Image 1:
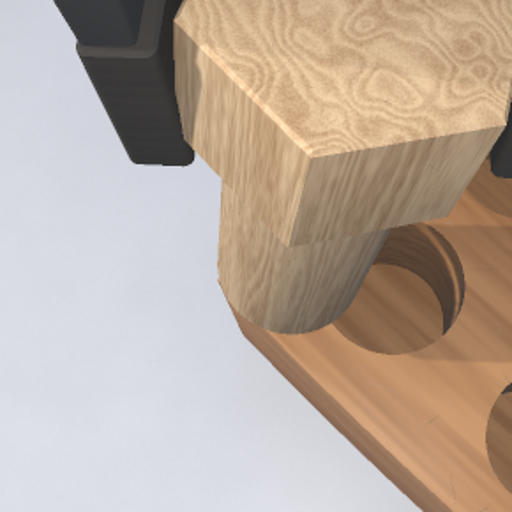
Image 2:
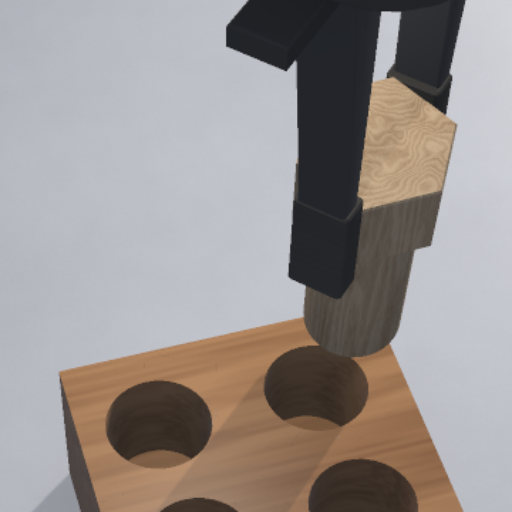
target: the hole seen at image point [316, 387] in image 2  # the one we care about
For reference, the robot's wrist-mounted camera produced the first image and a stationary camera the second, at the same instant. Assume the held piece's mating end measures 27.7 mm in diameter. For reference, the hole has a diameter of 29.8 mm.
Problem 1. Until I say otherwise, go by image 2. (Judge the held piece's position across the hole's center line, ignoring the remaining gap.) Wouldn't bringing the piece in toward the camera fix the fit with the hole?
Yes
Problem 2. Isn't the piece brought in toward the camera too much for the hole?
No
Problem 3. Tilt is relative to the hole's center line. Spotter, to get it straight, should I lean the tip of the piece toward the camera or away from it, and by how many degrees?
Toward the camera, 9°
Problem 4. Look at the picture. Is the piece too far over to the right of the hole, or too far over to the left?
right
